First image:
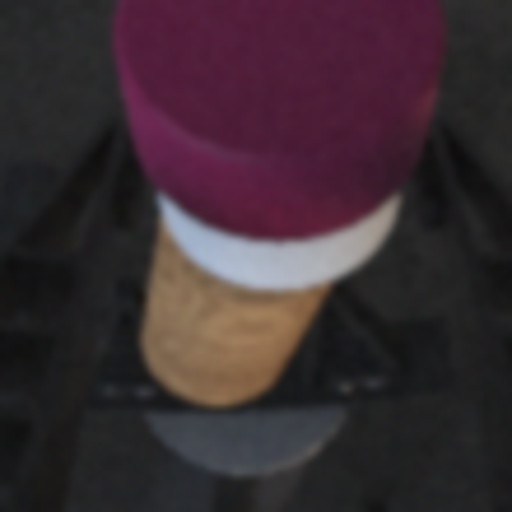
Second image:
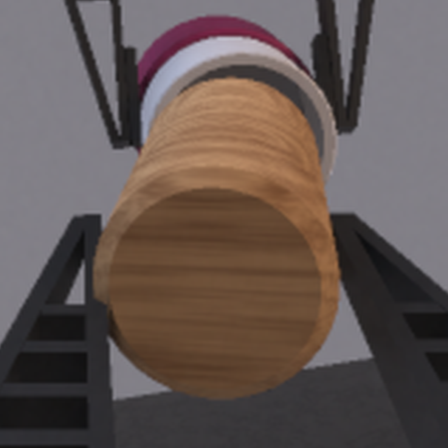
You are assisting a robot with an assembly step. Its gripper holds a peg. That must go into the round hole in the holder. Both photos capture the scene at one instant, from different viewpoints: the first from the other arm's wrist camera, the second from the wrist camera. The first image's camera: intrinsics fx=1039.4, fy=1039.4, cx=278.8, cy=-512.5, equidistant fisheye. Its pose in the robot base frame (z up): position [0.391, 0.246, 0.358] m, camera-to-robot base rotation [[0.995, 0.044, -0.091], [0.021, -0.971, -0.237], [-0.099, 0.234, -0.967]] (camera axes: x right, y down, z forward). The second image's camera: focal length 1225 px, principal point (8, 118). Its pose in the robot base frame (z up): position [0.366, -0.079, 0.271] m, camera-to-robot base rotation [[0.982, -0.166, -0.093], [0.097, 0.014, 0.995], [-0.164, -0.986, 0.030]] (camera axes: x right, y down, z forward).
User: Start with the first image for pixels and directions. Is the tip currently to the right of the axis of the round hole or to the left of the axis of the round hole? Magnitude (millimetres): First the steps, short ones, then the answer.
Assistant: Tip at (258, 217), round hole at (279, 186)
Gap along the axis ≈ 10.4 mm
Pushed straight in, it lands at (257, 187)
Its miss has a component of 21.8 px to the left
Scale that way ≈ 7.55 px/mm
Offset = 21.8 / 7.55 = 2.9 mm
So: left, 2.9 mm
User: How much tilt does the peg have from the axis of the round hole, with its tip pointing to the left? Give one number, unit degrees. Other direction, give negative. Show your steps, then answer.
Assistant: Tip at (258, 217)
50 mm back along its center line: (221, 322)
If it were straight, that would be at (262, 321)
The difference has a component of 41.0 px to the left
At about 5.67 px/mm, that's 41.0 / 5.67 = 7.2 mm
Its rear end leans asin(7.2 / 50) = 8° that way, so its tip points to the right
So: -8
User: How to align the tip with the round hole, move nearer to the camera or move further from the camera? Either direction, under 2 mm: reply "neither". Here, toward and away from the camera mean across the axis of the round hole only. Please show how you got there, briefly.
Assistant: The first image: tip at (258, 217), round hole at (279, 186)
The second image: tip at (230, 159), round hole at (241, 145)
Let g be the gap along the axis, d the offset away from the first image's camera, and s the offset to the right in the first image
s ≈ -2.9 mm
In the first image it looks 4.8 mm out along the axis: 0.44 g - 0.9 d - 0.02 s = 4.8
In the second image it looks 1.1 mm out along the axis: 0.25 g + 0.86 d + 0.45 s = 1.1
Solving: g = 10.3 mm, d = -0.2 mm
So: neither
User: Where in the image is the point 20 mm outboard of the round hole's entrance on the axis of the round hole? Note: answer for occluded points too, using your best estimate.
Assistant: (279, 240)
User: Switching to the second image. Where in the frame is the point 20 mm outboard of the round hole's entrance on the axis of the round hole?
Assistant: (257, 174)
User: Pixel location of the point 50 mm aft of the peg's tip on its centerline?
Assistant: (218, 251)
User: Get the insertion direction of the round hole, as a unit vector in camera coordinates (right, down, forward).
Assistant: [0.06, -0.19, 0.98]
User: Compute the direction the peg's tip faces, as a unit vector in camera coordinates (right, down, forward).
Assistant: [0.20, -0.19, 0.96]
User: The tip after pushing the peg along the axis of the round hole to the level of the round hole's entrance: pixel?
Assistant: (223, 145)
